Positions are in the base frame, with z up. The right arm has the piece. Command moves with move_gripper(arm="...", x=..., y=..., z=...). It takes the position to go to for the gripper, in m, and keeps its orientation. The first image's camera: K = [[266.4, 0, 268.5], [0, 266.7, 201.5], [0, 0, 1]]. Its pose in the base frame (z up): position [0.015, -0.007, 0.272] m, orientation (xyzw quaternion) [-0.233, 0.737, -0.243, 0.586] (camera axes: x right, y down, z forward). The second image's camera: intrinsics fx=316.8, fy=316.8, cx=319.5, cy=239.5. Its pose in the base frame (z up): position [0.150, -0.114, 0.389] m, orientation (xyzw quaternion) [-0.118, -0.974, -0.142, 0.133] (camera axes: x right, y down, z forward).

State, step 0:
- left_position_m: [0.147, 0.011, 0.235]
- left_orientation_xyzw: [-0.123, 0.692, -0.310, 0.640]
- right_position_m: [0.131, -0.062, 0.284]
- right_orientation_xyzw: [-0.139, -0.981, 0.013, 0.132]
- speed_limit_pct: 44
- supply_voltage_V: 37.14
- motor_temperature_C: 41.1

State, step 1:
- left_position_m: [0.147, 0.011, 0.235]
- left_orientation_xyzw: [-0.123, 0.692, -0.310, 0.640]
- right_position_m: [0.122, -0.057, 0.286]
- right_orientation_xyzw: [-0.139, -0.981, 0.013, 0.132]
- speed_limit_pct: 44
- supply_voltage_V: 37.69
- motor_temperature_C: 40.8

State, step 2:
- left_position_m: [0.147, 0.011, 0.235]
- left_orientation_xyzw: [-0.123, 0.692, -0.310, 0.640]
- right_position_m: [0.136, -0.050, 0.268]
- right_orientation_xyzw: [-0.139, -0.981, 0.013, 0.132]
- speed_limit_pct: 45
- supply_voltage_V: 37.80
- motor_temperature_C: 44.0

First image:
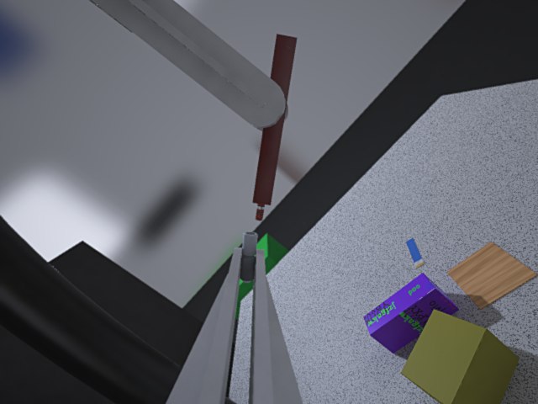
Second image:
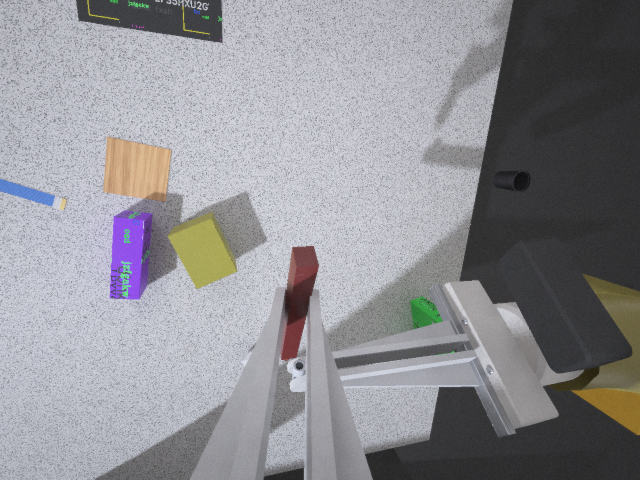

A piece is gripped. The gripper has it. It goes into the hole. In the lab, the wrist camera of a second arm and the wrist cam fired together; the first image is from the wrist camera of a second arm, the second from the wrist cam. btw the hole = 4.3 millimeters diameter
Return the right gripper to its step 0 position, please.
move_gripper(arm="right", x=0.131, y=-0.062, z=0.284)
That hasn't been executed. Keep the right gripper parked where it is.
move_gripper(arm="right", x=0.136, y=-0.050, z=0.268)
